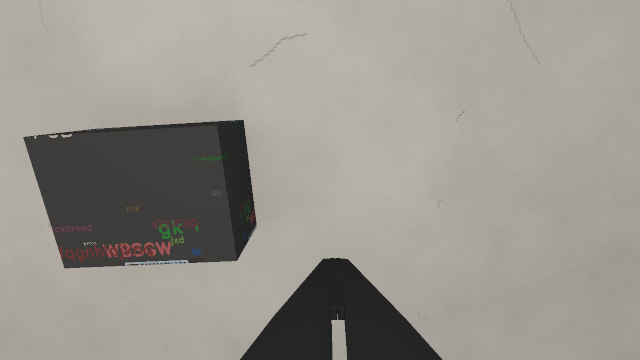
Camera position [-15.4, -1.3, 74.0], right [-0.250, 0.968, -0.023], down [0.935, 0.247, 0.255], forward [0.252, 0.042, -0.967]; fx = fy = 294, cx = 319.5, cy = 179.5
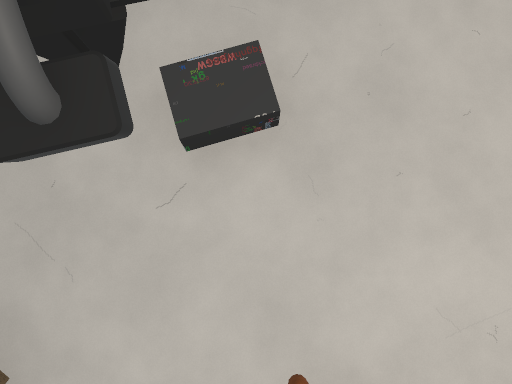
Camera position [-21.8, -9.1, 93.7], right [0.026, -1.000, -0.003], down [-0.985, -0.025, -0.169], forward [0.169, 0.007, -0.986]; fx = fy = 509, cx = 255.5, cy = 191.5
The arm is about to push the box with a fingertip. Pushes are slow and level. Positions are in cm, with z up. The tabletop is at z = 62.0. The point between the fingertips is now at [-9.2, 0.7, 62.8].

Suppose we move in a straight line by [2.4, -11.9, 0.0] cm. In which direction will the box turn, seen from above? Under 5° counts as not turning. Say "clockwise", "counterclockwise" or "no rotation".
no rotation

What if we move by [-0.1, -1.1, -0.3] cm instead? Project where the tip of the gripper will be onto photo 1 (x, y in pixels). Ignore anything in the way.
[310, 249]
